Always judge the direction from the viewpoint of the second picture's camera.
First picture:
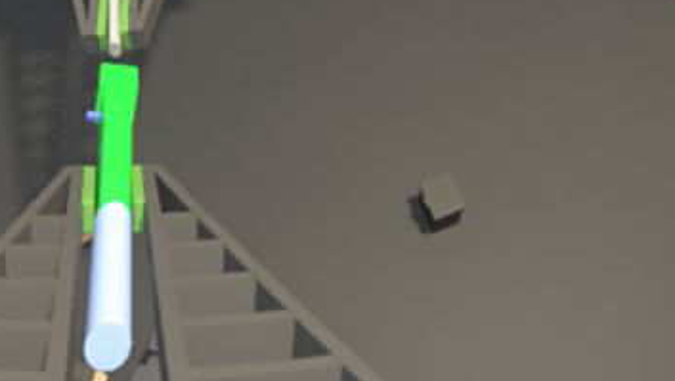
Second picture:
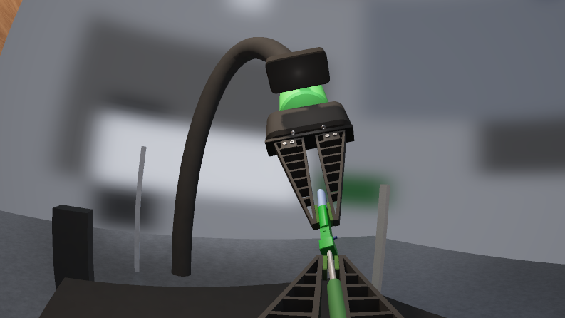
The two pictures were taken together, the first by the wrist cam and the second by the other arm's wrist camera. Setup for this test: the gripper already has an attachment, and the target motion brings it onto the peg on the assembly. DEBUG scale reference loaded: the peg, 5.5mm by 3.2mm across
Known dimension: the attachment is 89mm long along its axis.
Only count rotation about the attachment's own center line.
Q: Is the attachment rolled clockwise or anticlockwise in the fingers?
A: Anticlockwise
